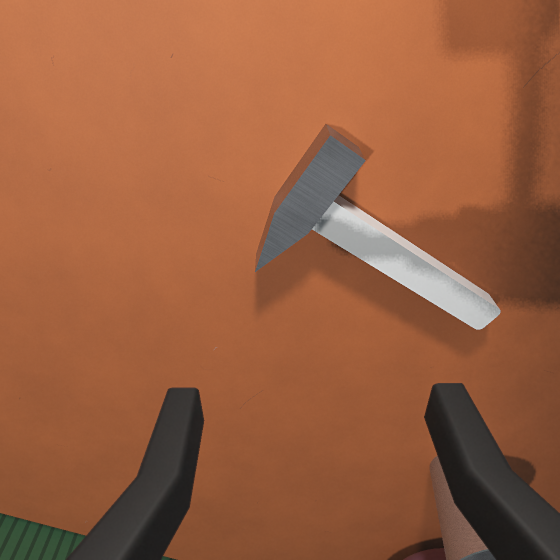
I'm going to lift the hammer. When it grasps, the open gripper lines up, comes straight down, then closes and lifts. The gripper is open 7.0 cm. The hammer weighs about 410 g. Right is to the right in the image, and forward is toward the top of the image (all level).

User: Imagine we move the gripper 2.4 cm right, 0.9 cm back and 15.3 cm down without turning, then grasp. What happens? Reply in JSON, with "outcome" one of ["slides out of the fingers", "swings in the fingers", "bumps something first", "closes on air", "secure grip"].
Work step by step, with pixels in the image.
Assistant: Open fingertips: (278, 217) and (391, 215)
Their height above the table: 1.9 cm
Way in: a finger hits the hammer at (278, 232).
Answer: {"outcome": "bumps something first"}

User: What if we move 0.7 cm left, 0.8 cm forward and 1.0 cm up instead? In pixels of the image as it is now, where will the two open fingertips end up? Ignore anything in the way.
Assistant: (169, 414) and (419, 409)

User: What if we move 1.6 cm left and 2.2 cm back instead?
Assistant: (161, 450) and (368, 446)

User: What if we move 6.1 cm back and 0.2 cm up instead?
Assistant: (217, 515) and (398, 512)

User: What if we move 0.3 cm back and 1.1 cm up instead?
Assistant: (197, 444) and (437, 440)

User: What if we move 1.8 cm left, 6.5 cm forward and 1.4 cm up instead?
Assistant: (65, 245) and (420, 239)

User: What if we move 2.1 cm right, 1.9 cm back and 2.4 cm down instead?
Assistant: (270, 389) and (453, 385)

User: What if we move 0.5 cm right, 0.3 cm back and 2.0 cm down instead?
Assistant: (225, 364) and (423, 361)
